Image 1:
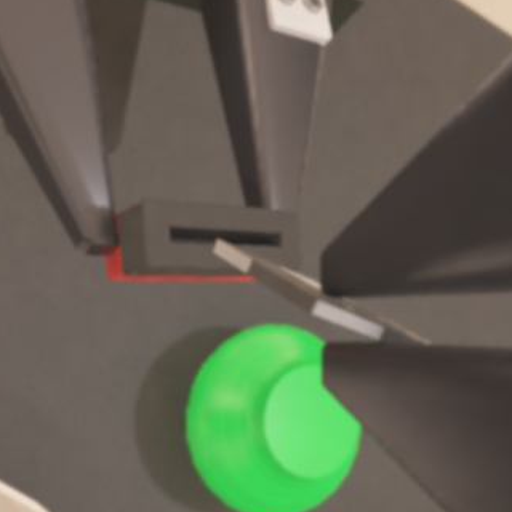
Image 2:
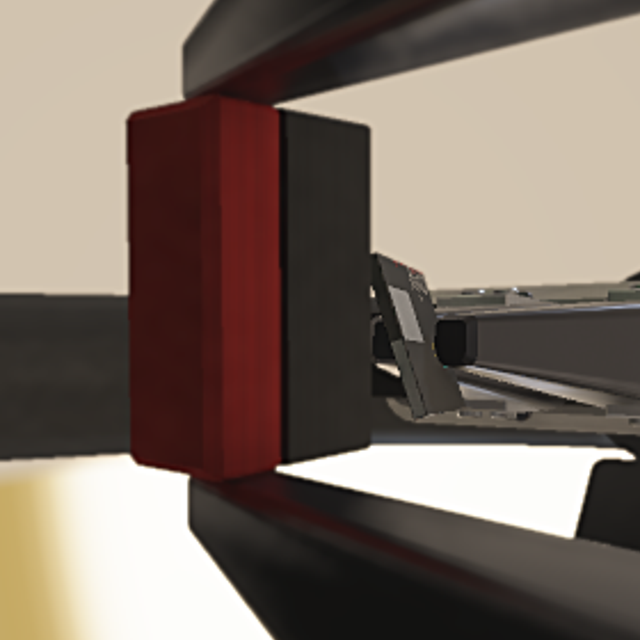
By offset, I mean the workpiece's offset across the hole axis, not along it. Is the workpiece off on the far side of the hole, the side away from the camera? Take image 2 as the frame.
Yes
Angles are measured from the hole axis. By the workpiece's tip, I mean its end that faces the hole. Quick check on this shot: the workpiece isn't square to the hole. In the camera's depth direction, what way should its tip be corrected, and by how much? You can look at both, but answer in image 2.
Away from the camera, 22°
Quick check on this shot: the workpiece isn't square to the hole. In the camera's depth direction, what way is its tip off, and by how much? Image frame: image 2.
Toward the camera, 22°
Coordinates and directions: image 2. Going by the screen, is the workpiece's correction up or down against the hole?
The correction is up on the screen.
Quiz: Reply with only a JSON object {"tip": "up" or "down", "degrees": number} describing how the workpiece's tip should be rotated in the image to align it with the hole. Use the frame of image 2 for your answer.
{"tip": "down", "degrees": 4}
